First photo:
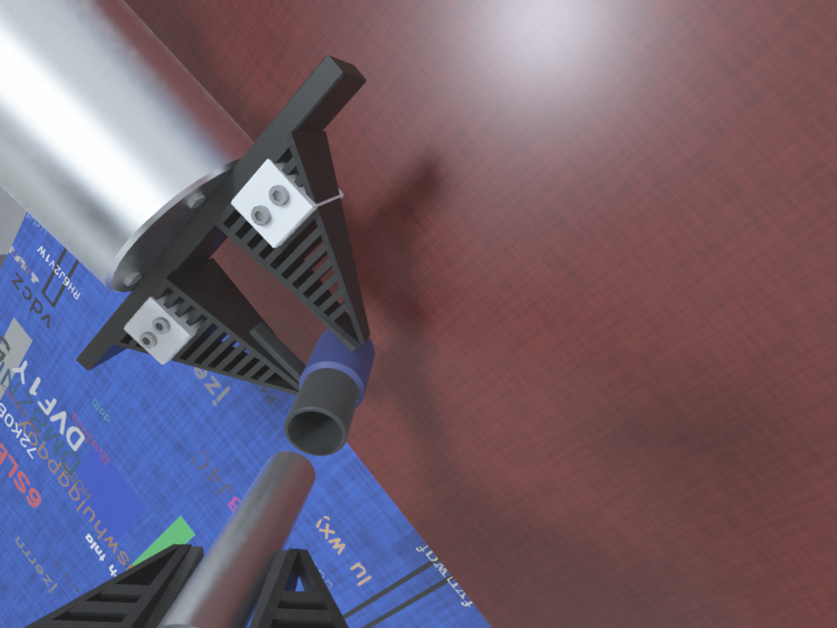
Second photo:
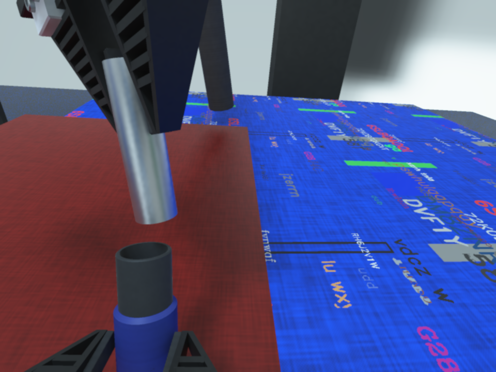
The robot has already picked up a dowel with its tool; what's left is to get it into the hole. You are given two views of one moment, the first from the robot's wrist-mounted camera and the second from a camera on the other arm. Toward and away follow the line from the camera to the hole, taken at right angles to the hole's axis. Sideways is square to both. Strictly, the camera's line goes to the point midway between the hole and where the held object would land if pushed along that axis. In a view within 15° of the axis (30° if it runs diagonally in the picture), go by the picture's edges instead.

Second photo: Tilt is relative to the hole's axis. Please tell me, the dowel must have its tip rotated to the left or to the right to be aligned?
To the left.
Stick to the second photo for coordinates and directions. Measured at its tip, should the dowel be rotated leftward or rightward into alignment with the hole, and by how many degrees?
Leftward, 8.0°
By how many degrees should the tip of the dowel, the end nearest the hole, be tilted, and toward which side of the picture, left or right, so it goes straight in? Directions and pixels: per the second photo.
8.0° to the left
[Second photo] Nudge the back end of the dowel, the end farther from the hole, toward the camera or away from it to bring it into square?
Away from it
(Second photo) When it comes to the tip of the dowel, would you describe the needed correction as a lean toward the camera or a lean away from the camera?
Toward
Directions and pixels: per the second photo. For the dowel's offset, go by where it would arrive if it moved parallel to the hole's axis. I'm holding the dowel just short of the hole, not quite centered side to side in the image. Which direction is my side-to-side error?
Rightward.
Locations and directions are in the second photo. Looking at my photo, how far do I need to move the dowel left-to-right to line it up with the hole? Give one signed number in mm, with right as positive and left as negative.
-4.3 mm
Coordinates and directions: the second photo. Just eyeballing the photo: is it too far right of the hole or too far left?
It's too far right.
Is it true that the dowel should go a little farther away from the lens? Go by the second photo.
Yes
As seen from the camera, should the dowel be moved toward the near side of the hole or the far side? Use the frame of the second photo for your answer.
far
